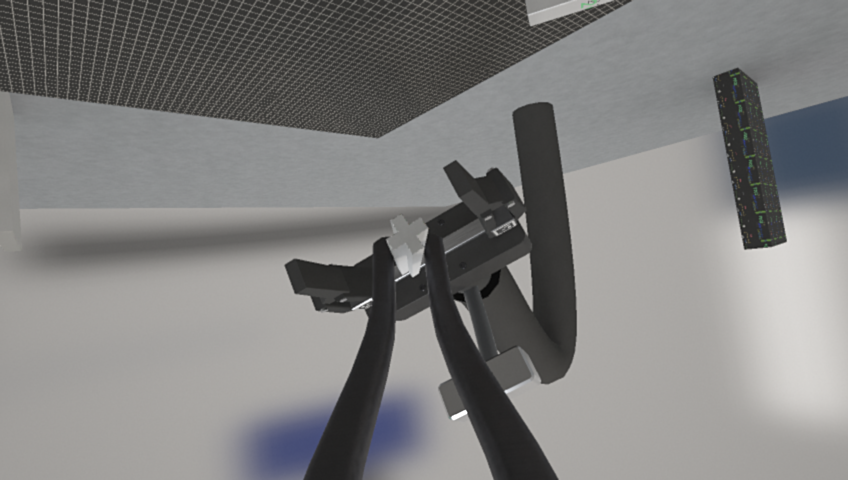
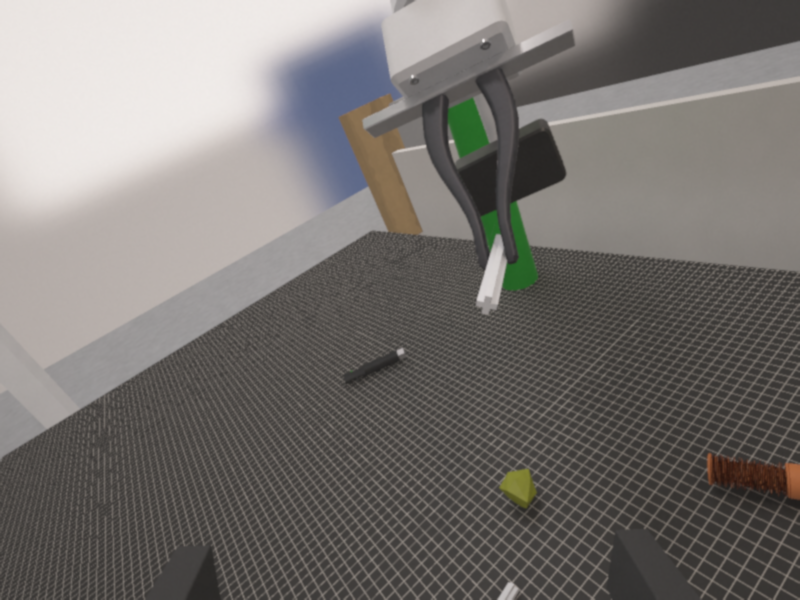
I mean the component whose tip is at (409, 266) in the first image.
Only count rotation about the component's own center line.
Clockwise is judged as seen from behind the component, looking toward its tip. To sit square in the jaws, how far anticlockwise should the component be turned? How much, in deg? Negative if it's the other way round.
-29
